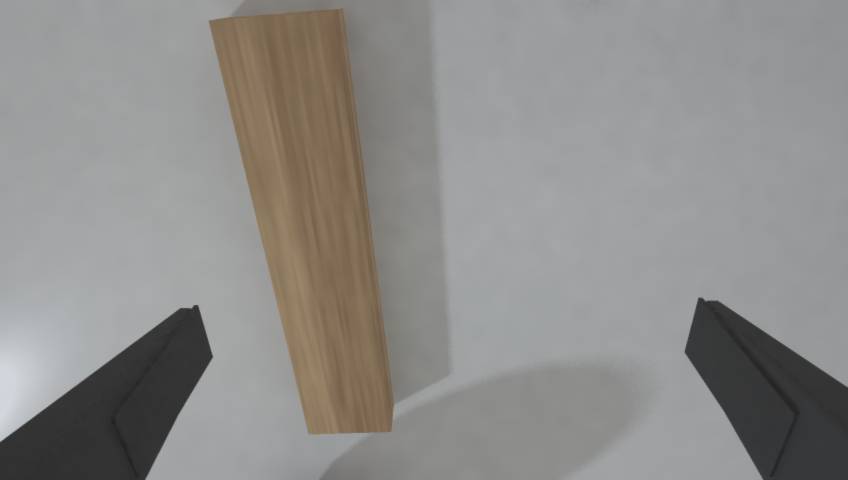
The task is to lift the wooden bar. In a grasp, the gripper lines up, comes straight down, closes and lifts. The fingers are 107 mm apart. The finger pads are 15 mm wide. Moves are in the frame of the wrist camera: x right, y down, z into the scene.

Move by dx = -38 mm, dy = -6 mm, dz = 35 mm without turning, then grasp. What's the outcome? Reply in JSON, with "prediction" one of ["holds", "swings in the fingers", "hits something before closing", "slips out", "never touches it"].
{"prediction": "never touches it"}

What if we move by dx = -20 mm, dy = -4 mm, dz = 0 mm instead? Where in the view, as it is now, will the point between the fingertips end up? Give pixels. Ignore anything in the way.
(355, 310)

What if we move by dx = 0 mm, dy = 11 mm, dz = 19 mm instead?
(441, 357)
